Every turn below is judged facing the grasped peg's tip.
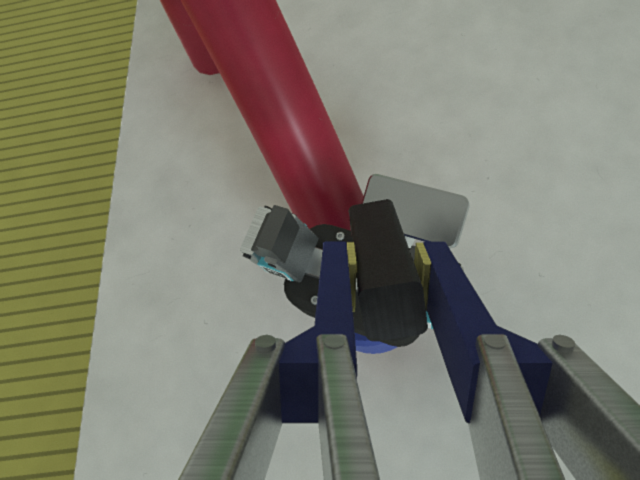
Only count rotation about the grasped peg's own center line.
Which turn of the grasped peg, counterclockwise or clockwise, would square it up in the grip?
counterclockwise

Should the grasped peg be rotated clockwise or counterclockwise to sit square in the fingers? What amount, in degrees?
counterclockwise, 11.0 deg
